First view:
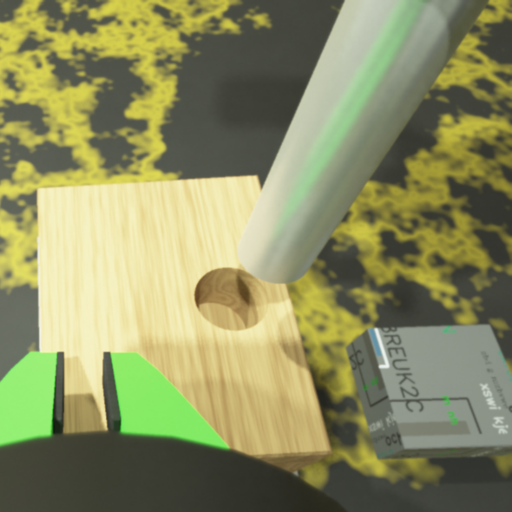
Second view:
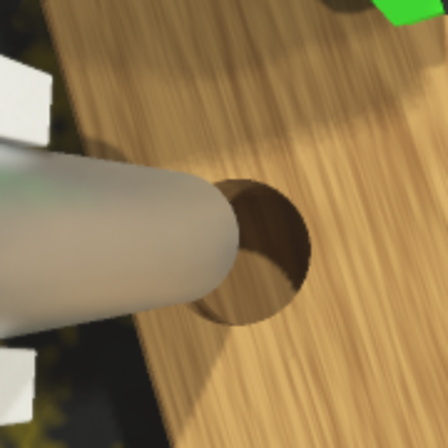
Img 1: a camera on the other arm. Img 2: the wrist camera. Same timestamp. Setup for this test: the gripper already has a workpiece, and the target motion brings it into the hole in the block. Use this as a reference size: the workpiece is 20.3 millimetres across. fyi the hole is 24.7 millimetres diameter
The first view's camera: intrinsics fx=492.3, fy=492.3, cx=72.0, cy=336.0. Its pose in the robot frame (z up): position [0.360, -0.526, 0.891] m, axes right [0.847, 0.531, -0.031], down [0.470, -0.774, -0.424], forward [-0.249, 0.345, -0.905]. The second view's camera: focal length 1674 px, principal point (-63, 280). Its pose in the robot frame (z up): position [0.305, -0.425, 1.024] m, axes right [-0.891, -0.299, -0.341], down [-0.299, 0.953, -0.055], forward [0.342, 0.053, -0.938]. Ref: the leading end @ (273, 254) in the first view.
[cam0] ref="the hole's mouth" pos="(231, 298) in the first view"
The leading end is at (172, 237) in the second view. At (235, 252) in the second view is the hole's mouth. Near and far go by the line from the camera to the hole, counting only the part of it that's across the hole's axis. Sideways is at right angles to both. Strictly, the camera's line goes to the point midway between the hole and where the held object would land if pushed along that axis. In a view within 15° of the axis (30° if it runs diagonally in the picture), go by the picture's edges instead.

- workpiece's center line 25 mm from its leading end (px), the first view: (309, 188)
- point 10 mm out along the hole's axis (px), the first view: (239, 282)
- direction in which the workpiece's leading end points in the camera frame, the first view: [0.00, 0.49, 0.87]
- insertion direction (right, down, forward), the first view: [0.03, 0.42, 0.90]
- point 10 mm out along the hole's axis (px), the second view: (225, 247)
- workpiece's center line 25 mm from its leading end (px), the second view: (133, 238)
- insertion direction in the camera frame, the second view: [0.34, 0.06, 0.94]
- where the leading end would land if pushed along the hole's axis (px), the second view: (206, 250)
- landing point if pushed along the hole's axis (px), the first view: (245, 301)

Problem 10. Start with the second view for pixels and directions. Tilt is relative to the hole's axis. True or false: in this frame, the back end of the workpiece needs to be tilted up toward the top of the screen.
True

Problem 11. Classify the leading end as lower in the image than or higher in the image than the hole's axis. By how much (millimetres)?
0.3 mm higher
